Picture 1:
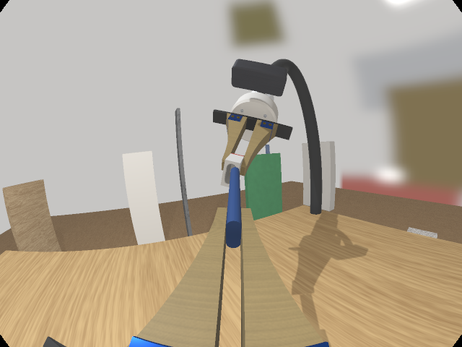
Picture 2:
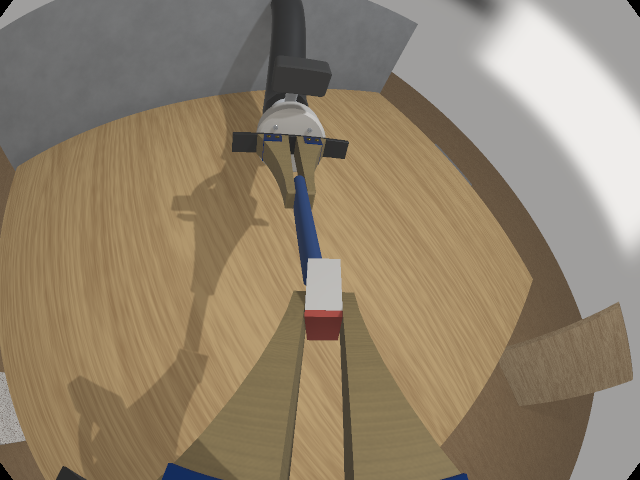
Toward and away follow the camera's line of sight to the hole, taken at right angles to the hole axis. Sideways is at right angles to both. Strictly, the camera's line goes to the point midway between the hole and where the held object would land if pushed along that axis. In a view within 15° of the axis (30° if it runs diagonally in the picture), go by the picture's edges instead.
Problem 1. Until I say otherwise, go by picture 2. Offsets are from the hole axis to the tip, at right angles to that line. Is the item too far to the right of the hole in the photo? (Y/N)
N
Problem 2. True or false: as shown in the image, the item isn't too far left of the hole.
False
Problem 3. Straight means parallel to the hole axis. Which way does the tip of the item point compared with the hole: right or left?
Right
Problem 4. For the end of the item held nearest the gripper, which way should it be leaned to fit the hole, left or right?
right
